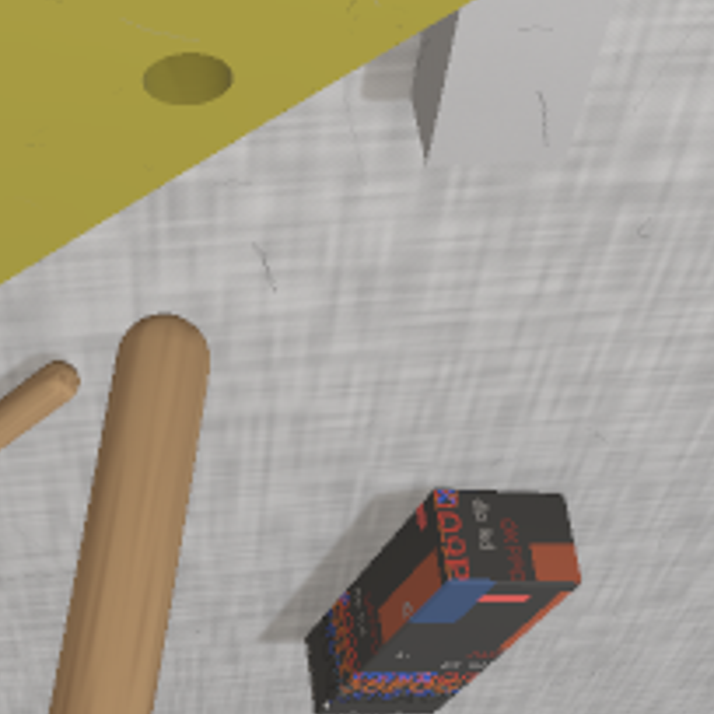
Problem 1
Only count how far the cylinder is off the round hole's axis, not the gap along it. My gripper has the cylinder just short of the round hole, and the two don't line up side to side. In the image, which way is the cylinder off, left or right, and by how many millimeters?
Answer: Left, 2.3 mm

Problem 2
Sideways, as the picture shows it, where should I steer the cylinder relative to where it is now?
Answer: Further right

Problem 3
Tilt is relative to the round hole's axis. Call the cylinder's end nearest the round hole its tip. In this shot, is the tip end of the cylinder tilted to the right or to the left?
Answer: It's tilted to the right.

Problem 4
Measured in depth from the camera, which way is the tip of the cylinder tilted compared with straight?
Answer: Away from the camera

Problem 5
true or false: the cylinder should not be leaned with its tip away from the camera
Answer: true
